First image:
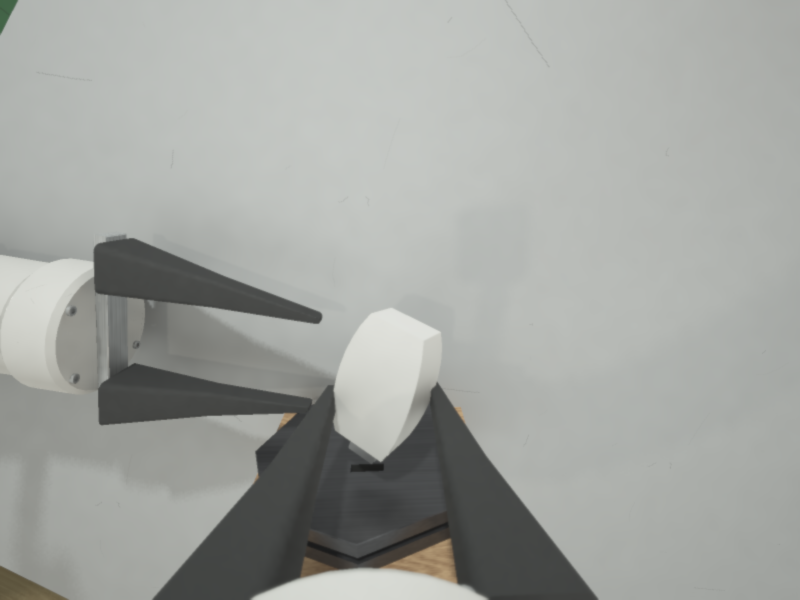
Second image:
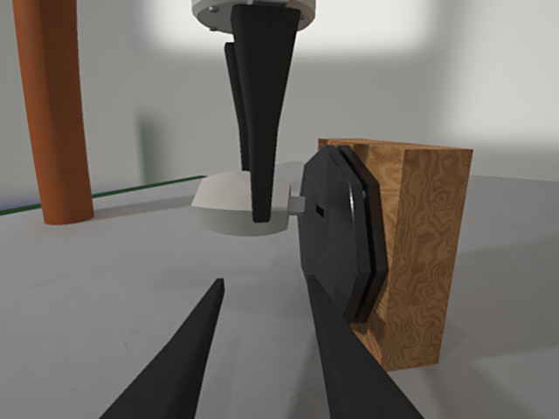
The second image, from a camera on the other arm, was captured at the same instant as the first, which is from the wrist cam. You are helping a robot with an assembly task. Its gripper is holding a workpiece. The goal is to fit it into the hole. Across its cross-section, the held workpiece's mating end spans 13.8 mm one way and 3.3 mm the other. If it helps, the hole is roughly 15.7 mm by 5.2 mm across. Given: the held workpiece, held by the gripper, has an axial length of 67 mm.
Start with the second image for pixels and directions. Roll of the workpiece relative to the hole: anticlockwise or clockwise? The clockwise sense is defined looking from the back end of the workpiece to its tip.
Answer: Clockwise
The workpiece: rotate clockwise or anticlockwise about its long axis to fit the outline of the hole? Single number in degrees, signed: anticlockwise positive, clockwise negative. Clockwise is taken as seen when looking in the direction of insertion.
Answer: 31
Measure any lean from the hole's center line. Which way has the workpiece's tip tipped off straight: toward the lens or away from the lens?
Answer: Toward the lens, by 18°.
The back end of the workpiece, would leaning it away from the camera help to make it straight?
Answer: No
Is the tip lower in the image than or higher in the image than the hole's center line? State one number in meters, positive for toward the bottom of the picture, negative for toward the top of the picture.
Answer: -0.0034
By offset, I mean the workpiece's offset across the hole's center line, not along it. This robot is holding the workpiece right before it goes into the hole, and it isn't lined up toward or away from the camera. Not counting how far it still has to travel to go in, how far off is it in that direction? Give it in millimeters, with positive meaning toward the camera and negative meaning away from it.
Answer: +2.5 mm
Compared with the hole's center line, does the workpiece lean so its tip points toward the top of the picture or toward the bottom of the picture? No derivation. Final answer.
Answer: Down
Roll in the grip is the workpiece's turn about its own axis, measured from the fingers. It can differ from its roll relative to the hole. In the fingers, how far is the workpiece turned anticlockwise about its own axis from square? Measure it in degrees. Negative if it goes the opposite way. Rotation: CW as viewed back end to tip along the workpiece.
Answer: -31
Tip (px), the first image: (362, 454)
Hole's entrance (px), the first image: (367, 467)
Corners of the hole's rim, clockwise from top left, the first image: (351, 464), (383, 463), (383, 471), (350, 472)
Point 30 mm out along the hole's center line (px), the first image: (363, 412)
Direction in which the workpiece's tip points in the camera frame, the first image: [-0.30, 0.91, 0.29]
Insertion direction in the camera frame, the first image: [0.03, 0.95, 0.30]
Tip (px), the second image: (304, 206)
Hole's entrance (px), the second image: (319, 210)
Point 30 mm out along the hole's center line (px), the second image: (273, 213)
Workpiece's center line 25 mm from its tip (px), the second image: (264, 204)
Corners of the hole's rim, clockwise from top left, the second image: (316, 204), (324, 210), (323, 218), (315, 211)
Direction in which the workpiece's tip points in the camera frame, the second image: [0.99, 0.05, -0.11]
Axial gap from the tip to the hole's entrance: 0.0107 m
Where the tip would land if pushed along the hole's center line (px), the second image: (320, 205)
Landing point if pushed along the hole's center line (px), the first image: (363, 473)
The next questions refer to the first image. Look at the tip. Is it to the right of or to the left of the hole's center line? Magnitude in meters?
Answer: Left, 0.0020 m
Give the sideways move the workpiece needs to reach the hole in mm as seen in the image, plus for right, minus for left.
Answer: +2.0 mm
